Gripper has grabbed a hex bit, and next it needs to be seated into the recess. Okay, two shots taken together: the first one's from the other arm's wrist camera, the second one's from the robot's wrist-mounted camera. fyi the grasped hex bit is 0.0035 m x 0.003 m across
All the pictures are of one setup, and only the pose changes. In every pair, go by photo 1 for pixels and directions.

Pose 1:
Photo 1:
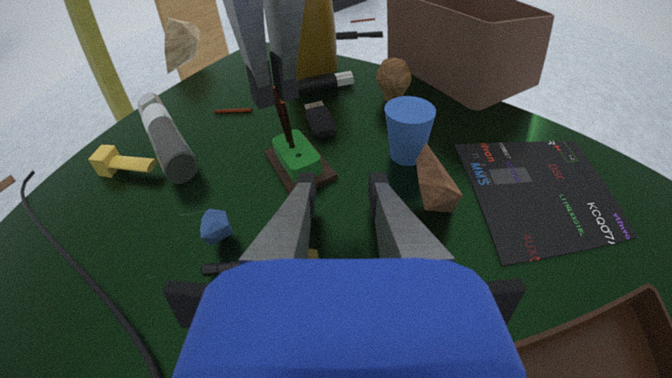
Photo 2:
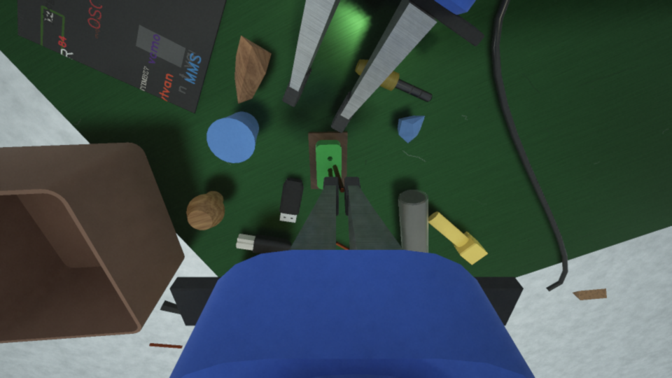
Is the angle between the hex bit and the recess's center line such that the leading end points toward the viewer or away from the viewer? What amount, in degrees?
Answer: Away, 1°
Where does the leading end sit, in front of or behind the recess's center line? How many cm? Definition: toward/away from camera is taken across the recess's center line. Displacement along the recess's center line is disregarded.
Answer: Behind, 0.1 cm
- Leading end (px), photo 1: (289, 141)
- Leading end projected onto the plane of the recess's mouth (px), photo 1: (292, 155)

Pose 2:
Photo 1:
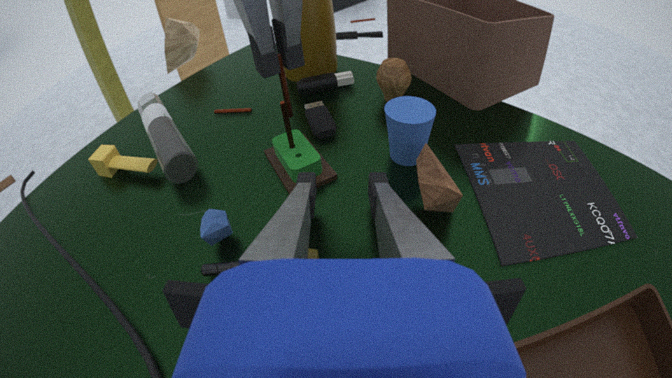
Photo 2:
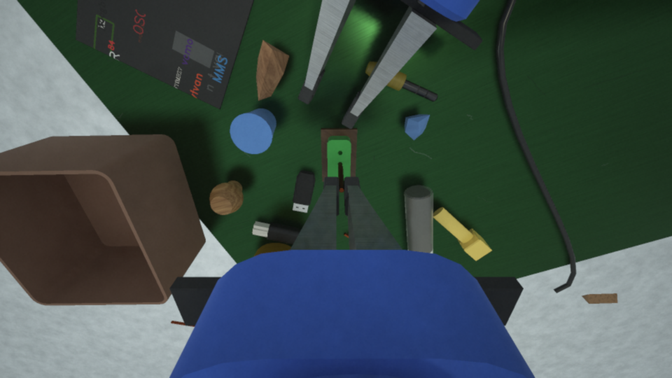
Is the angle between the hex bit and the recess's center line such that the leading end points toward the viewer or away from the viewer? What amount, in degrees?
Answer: 0°
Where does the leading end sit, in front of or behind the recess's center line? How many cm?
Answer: 0.0 cm
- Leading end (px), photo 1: (290, 116)
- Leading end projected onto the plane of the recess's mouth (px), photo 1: (298, 155)

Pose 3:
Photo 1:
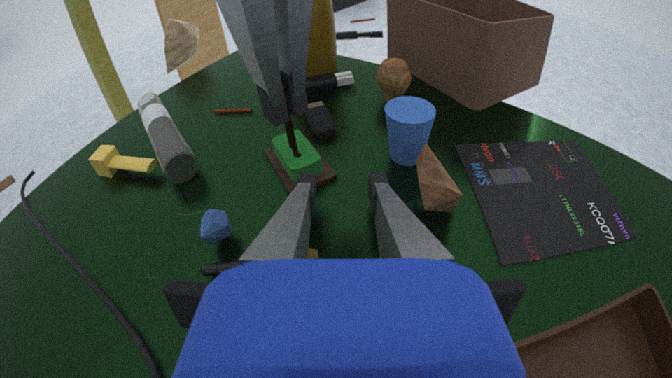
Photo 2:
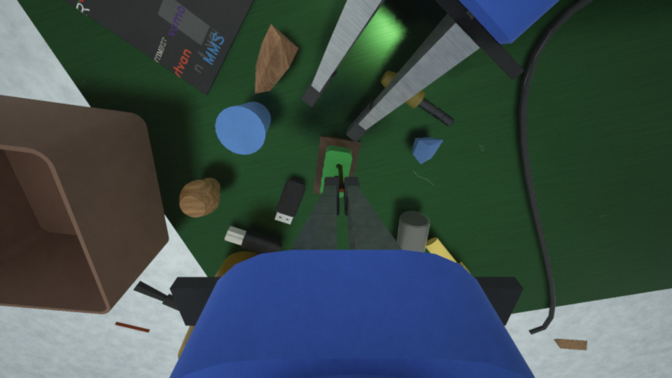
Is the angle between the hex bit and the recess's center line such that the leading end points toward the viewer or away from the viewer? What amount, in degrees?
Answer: 0°
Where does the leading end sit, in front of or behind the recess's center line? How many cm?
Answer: 0.0 cm
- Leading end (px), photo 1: (296, 155)
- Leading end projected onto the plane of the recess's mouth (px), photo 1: (296, 156)

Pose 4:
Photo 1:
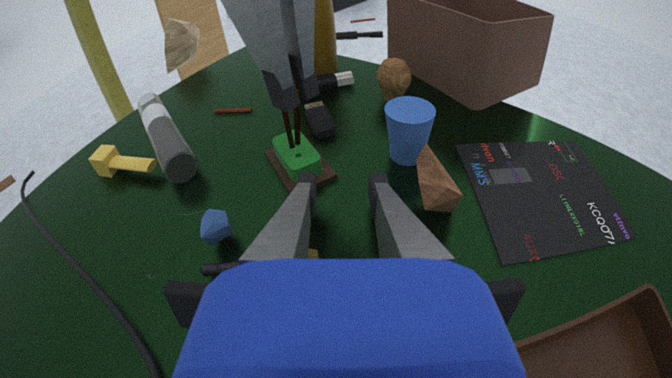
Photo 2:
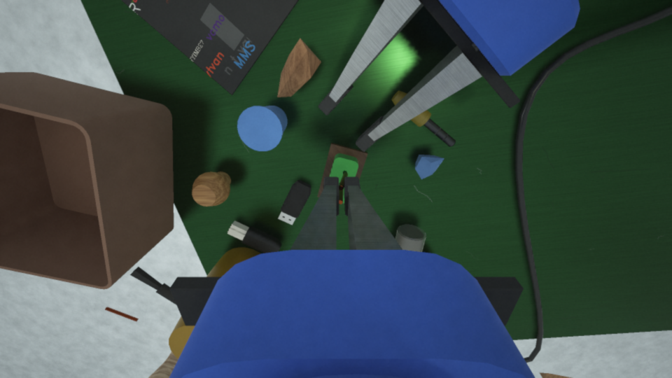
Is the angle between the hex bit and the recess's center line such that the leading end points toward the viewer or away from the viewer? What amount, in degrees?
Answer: Away, 4°
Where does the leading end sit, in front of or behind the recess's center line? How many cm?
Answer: In front, 0.3 cm
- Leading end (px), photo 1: (297, 143)
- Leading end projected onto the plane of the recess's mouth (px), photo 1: (300, 158)

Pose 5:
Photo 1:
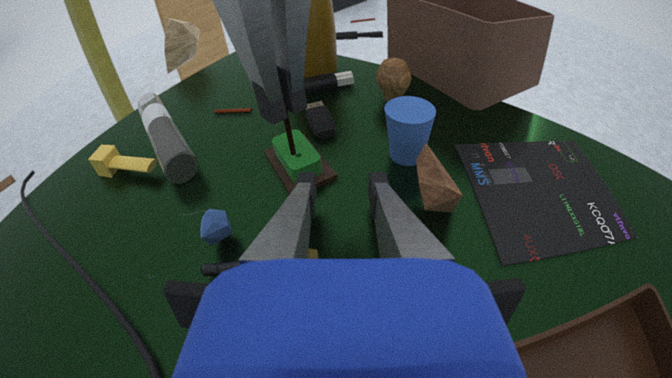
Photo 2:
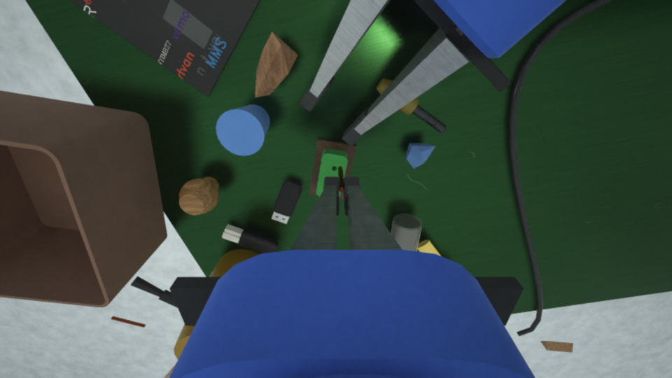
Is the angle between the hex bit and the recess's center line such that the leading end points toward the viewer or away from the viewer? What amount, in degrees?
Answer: Away, 2°
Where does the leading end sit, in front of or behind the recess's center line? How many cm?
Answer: In front, 0.5 cm
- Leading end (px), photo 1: (293, 153)
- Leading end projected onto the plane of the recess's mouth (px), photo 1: (295, 161)

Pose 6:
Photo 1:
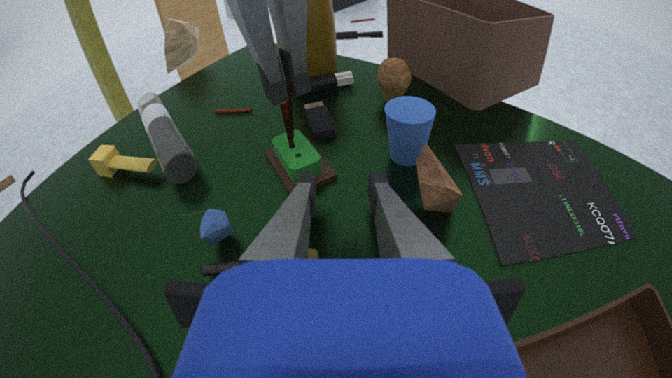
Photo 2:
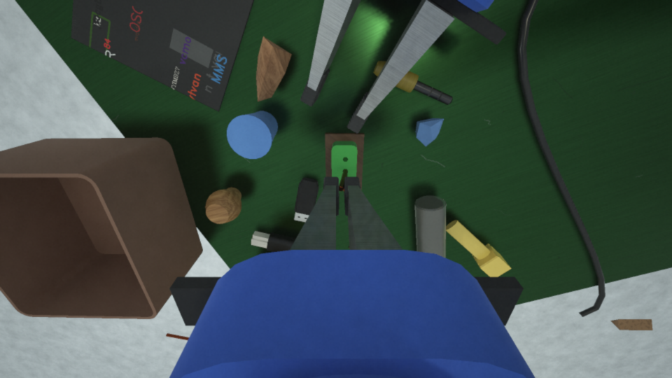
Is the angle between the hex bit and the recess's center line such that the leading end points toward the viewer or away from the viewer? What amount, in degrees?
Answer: Away, 3°
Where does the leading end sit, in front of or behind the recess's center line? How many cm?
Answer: Behind, 0.5 cm
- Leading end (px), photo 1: (291, 137)
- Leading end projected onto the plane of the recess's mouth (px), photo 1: (294, 150)
